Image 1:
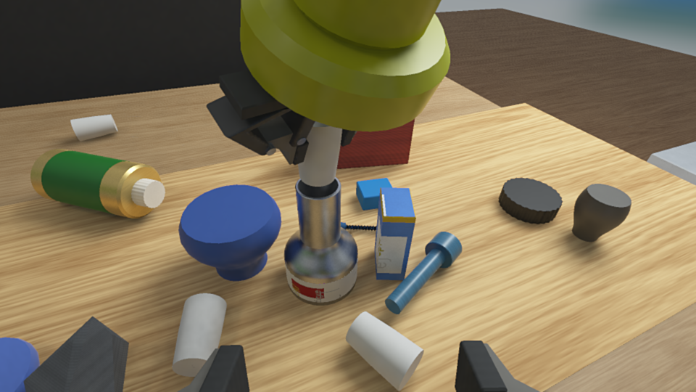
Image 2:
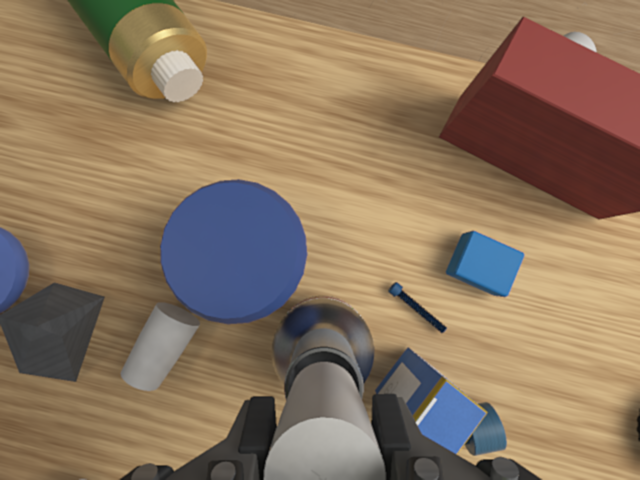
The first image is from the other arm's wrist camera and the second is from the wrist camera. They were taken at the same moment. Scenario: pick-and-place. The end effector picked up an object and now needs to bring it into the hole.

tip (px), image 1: (317, 174)
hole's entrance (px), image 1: (318, 185)
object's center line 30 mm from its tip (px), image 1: (318, 129)
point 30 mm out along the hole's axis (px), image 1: (316, 139)
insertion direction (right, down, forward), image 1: [-0.02, 0.78, 0.62]
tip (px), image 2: (323, 394)
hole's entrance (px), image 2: (323, 387)
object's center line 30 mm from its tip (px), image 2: (324, 451)
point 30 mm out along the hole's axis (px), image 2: (324, 425)
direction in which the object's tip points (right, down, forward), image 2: [0.01, -0.01, 1.00]
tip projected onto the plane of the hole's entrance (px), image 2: (323, 387)
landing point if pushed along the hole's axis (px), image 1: (317, 184)
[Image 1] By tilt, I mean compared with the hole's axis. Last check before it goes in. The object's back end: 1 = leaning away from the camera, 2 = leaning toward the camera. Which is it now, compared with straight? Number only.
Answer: 2
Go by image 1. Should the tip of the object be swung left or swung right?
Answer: It should be swung right.
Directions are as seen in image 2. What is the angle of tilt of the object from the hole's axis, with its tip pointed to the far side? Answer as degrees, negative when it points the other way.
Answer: -6
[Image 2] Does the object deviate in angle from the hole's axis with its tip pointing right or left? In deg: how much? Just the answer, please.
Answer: 0°
